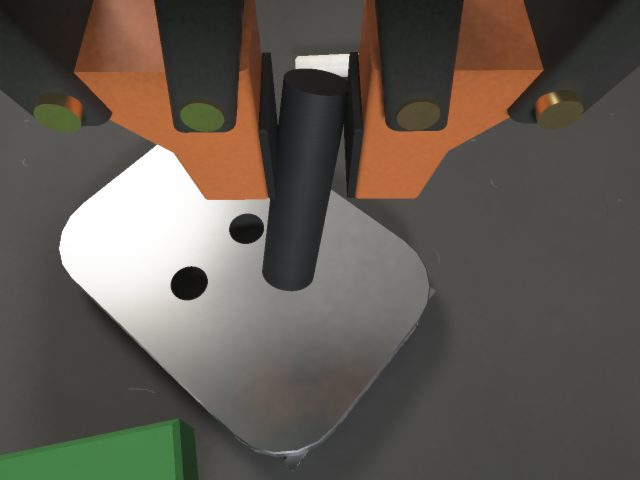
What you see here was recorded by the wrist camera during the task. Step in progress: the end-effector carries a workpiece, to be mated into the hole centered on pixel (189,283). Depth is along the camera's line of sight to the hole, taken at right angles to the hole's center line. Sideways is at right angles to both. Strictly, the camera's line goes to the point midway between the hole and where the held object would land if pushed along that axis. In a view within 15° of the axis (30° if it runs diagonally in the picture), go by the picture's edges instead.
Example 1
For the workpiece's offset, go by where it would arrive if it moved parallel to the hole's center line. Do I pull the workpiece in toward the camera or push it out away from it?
Push it out away from the camera, 24.8 mm.

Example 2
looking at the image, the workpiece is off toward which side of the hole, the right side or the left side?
the right side

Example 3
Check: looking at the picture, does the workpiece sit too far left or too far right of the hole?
Too far right

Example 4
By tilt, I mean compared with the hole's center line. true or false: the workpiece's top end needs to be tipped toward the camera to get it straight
true

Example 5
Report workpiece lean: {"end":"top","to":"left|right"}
{"end":"top","to":"right"}
